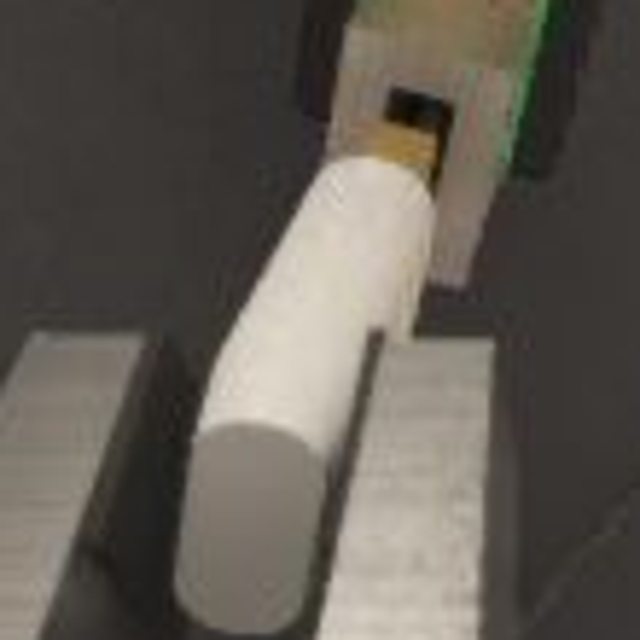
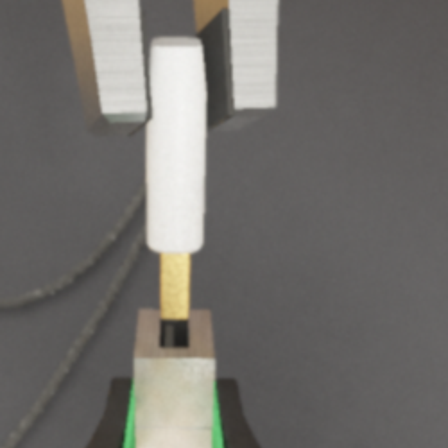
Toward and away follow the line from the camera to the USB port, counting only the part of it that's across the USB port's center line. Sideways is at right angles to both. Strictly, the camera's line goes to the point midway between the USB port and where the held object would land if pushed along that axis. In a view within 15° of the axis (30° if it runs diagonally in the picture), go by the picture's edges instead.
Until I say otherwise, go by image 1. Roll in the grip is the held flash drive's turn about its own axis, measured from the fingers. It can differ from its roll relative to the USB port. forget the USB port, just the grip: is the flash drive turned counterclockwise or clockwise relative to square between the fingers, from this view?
clockwise
